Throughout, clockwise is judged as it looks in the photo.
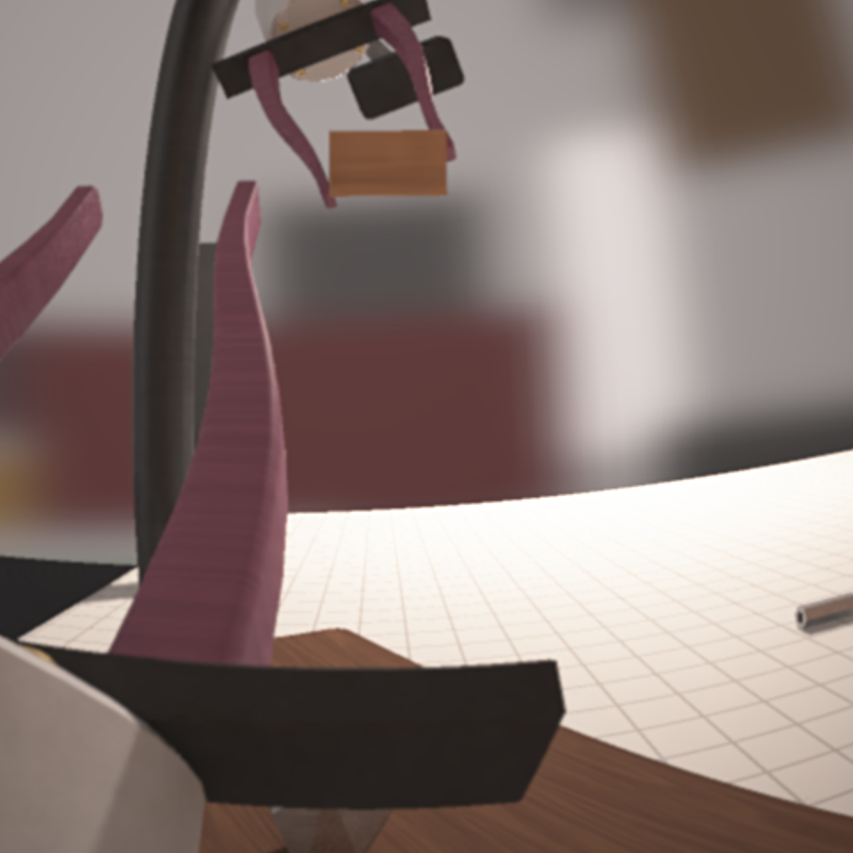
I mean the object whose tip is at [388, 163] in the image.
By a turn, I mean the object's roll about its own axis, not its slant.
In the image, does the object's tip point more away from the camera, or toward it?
toward
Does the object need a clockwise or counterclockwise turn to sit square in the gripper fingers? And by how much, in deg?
counterclockwise, 21°
